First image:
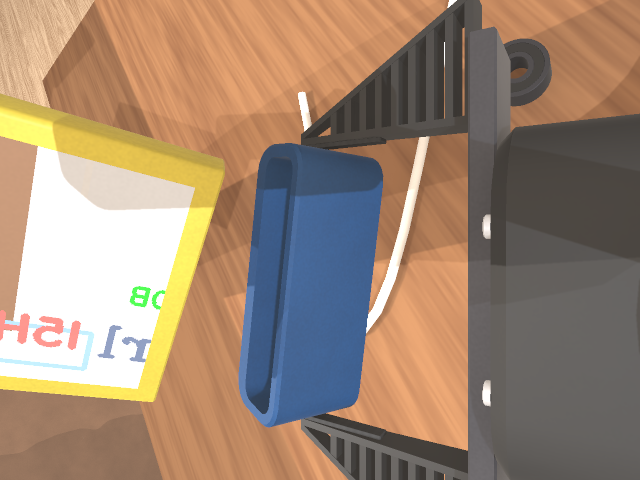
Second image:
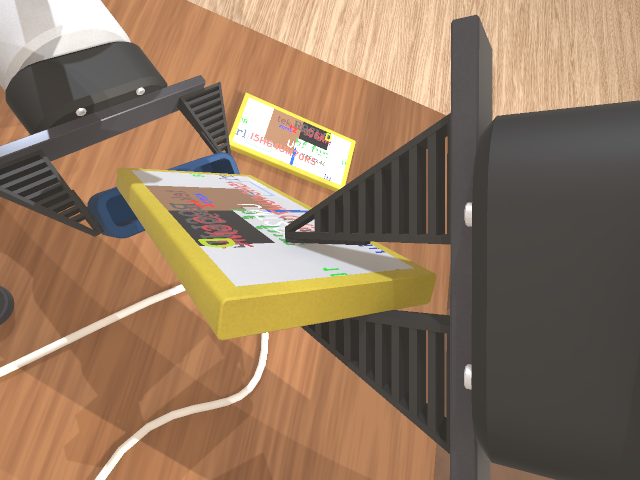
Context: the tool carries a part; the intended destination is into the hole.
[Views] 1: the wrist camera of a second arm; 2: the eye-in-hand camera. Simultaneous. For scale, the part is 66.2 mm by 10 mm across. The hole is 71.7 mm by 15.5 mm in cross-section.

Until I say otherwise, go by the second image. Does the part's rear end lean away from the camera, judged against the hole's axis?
no

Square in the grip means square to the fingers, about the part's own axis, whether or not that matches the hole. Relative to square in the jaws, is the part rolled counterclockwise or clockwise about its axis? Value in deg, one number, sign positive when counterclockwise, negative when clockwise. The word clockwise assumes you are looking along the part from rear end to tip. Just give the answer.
-1

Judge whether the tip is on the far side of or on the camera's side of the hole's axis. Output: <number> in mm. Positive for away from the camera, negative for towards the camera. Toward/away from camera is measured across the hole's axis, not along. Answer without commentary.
-0.9

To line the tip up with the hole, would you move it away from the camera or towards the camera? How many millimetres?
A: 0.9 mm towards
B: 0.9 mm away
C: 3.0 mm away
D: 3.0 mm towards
B

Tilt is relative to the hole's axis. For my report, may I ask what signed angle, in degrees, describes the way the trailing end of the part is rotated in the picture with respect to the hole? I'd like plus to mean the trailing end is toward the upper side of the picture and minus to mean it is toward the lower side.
-16°

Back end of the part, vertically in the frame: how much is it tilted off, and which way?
16°, down

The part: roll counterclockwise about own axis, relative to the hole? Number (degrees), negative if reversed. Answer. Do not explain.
-22

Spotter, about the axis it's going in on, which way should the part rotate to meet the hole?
Counterclockwise

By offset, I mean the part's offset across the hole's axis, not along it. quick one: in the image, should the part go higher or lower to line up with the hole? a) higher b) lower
b

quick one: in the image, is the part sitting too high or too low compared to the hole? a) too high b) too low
a

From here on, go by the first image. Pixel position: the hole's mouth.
(267, 284)

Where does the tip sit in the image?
(187, 289)

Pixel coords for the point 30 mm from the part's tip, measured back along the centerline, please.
(47, 264)

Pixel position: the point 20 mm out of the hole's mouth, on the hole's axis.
(197, 286)

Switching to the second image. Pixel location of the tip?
(190, 181)

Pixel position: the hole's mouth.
(176, 189)

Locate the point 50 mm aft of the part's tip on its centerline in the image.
(227, 209)

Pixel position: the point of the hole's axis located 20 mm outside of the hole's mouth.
(190, 187)

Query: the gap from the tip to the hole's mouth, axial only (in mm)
23.6 mm

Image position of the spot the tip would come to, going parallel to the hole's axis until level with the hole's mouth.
(174, 184)

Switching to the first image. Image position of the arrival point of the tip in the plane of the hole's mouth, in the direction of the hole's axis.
(273, 286)

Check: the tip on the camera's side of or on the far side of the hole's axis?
camera's side

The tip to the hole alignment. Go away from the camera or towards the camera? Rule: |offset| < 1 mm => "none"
away

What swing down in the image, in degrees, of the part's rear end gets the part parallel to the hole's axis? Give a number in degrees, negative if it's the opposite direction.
13
